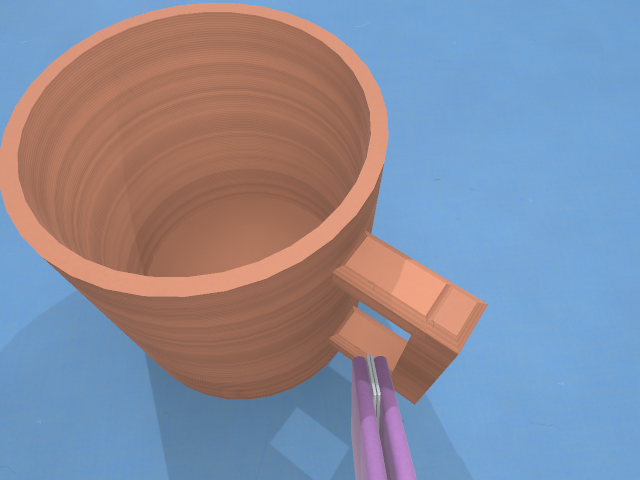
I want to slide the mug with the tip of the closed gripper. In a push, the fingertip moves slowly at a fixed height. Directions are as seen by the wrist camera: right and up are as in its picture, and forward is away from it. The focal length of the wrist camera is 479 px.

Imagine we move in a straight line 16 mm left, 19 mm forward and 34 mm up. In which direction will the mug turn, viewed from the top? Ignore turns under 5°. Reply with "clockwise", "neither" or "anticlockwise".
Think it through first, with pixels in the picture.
The push goes from (368, 396) to (304, 251).
In the picture, it goes mostly up.
The center of mass is at (250, 247). Projected to the push's height, it's at (249, 243).
The push's line passes right of the center of mass.
Pushing up, right of the center of mass, turns it counterclockwise.
Answer: anticlockwise

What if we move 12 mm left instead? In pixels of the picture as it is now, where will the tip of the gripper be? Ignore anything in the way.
(317, 396)
